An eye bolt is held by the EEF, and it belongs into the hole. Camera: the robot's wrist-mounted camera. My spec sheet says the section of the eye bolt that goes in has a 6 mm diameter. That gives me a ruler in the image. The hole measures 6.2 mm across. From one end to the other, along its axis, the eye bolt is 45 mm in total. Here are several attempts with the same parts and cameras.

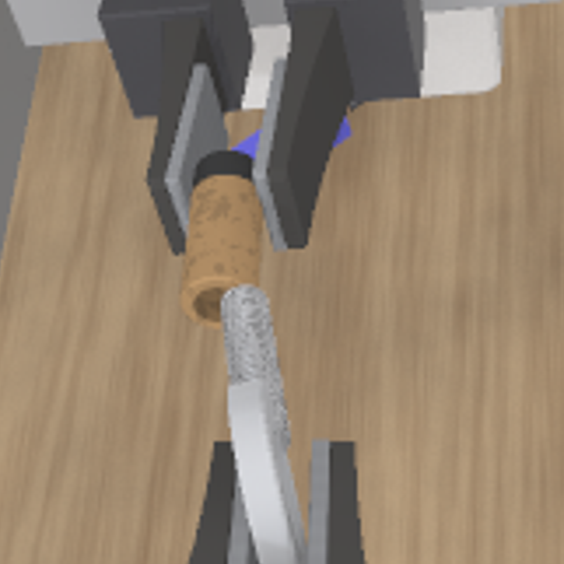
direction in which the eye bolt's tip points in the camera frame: [-0.14, -0.61, 0.78]

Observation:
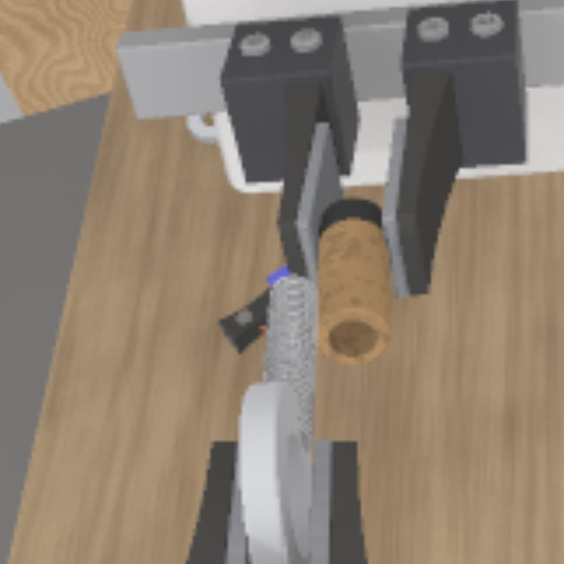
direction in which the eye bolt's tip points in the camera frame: [0.01, -0.66, 0.76]

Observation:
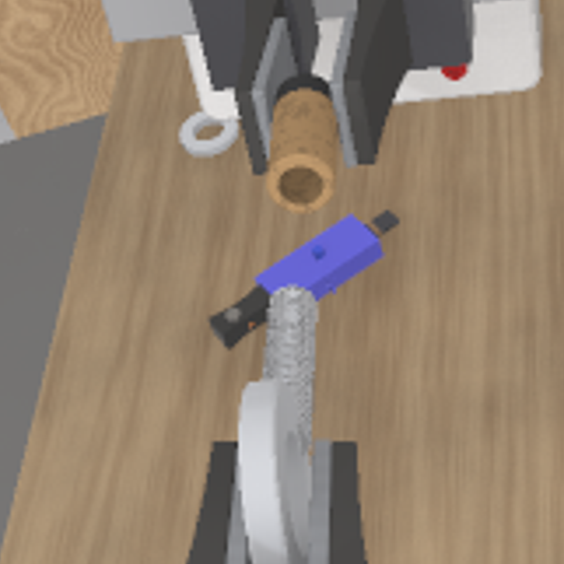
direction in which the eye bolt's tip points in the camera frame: [0.01, -0.61, 0.79]
